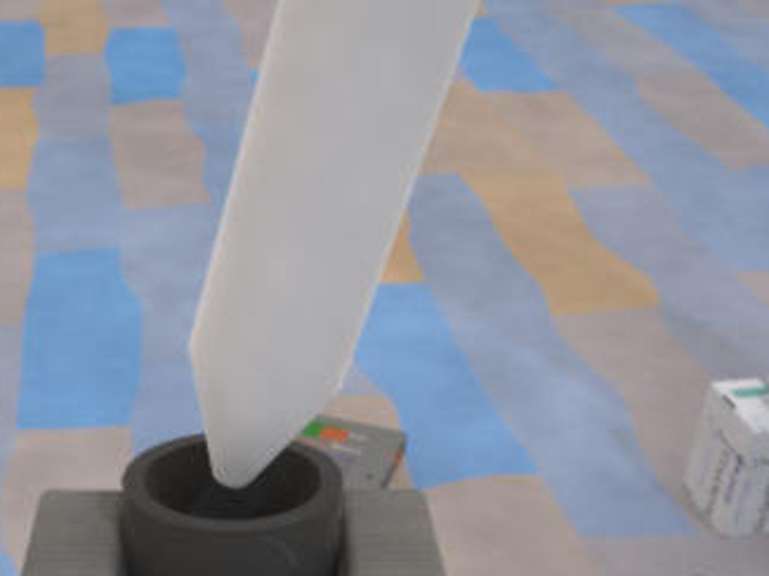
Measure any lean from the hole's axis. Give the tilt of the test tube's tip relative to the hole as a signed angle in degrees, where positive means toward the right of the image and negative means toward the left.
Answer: -14°
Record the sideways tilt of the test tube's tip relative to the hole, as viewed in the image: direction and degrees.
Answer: Left, 14°
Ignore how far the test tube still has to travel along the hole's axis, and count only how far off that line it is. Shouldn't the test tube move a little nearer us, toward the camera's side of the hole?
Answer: No
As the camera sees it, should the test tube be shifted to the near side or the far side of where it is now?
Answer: the far side
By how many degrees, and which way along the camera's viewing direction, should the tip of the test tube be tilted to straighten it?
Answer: 8° toward the camera
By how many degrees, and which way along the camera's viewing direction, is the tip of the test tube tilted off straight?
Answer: 8° away from the camera
